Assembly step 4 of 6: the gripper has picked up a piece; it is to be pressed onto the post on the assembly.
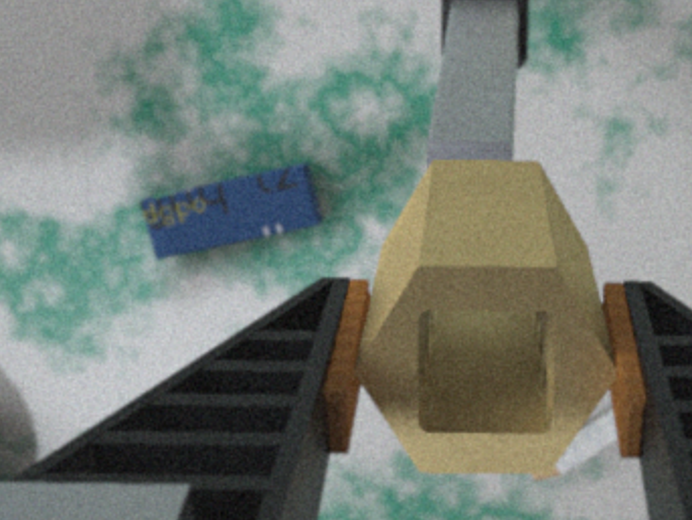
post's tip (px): (469, 178)
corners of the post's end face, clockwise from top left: (426, 139), (513, 141), (511, 216), (428, 214)
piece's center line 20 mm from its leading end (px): (485, 309)
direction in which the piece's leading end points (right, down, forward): [0.00, -0.35, 0.94]
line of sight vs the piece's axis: 21 degrees
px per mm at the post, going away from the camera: 5.8
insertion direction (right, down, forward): [0.04, -0.53, 0.84]
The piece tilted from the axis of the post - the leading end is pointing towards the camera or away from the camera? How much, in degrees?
12 degrees away
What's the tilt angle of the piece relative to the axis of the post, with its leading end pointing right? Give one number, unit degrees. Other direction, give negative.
-1
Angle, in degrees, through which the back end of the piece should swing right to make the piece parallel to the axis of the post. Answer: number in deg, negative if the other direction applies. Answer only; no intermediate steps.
-1
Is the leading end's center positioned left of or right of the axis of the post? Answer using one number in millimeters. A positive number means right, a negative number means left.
2.8
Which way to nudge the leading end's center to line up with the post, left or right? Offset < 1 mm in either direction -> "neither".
left
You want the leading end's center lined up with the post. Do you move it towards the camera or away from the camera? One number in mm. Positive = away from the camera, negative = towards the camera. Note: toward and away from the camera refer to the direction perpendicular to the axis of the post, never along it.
7.1
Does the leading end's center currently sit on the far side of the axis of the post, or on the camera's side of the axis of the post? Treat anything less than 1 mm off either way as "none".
camera's side
